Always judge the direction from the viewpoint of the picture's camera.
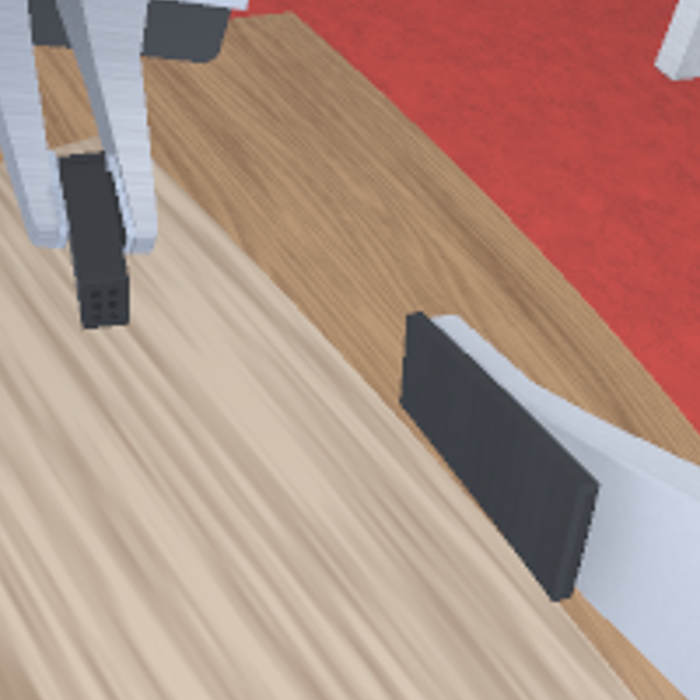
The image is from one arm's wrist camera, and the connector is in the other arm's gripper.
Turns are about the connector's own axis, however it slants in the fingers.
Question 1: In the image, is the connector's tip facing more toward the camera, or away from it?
Toward
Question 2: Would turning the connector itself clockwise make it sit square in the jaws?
Yes
